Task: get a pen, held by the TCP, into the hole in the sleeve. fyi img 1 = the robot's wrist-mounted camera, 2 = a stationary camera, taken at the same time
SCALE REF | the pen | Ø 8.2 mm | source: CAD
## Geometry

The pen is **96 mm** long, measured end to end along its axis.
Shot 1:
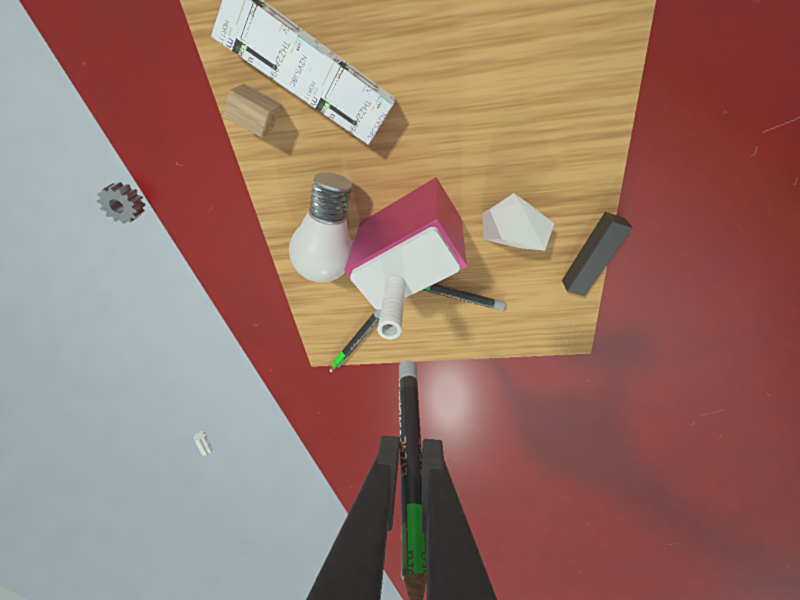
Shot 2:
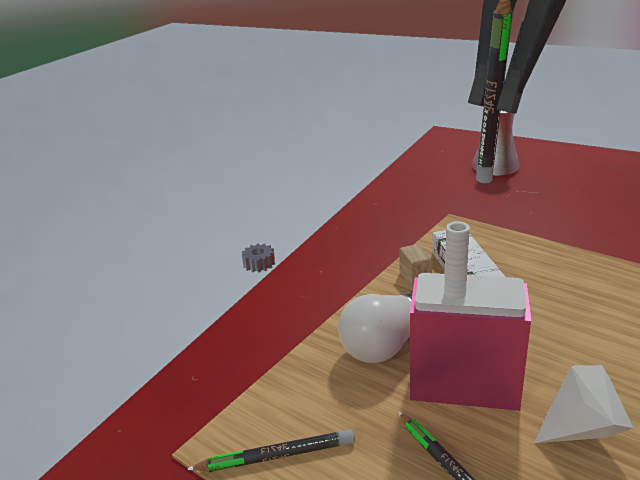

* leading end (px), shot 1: [407, 365]
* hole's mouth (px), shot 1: [389, 330]
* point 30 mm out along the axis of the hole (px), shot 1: [383, 372]
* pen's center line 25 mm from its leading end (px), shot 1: [409, 411]
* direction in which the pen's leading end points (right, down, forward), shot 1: [-0.01, -0.63, 0.77]
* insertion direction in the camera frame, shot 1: [0.07, -0.59, 0.81]
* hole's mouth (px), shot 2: [457, 226]
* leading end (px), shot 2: [483, 180]
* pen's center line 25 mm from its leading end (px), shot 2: [489, 135]
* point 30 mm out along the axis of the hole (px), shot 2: [460, 176]
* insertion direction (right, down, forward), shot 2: [0.07, 0.86, 0.50]
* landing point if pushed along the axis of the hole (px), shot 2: [480, 229]
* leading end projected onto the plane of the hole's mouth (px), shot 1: [410, 324]

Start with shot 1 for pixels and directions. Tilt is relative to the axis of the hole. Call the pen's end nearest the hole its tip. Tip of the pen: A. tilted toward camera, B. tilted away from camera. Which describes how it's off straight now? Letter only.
A

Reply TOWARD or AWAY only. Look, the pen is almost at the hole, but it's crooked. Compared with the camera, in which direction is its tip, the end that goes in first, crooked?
TOWARD

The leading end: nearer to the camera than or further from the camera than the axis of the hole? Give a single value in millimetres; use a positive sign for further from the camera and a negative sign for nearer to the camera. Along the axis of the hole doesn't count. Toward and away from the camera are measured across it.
-5.7

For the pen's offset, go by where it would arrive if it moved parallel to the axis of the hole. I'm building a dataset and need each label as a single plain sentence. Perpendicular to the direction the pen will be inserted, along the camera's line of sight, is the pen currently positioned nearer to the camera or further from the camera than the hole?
It is positioned nearer to the camera.

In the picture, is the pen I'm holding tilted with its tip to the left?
Yes

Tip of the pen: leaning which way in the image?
Left

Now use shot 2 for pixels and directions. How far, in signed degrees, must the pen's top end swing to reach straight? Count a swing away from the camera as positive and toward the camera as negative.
+5°

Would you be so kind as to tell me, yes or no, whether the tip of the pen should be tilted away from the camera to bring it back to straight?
No
